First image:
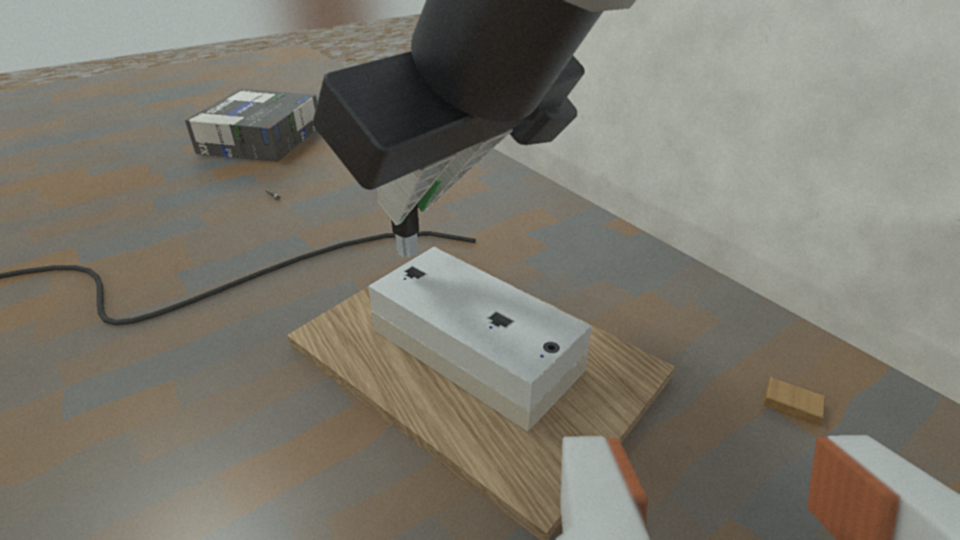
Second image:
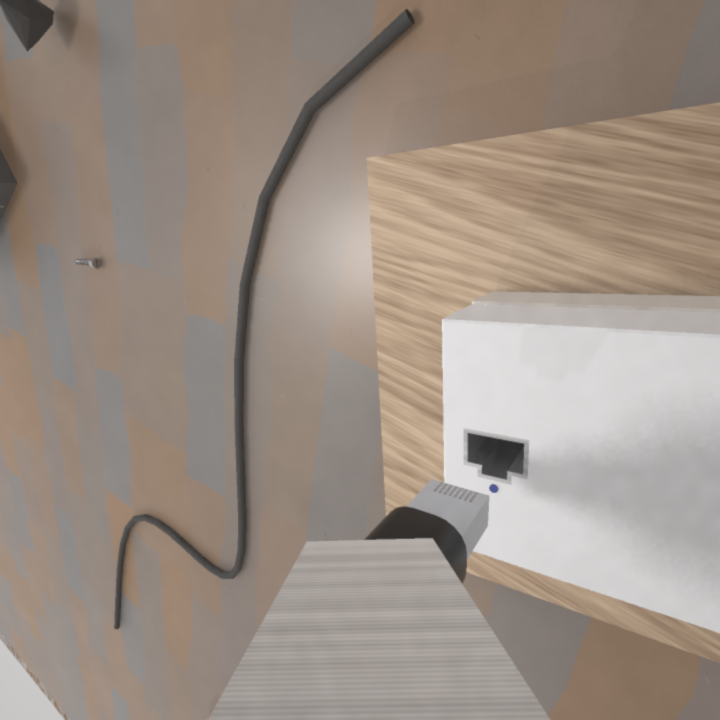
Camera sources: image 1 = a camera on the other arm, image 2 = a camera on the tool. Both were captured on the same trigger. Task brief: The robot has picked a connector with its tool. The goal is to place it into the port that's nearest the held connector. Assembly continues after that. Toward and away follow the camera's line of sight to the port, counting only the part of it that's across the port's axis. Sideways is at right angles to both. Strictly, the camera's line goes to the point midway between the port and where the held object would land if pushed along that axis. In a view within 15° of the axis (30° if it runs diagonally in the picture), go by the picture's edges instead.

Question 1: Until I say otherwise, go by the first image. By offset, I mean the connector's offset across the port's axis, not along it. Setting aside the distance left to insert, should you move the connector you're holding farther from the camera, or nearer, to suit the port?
Farther

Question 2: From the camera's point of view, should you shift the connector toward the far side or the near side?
The far side

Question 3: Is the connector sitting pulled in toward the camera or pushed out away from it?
Pulled in toward the camera, 0.9 mm.

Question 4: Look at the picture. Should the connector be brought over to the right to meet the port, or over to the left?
right
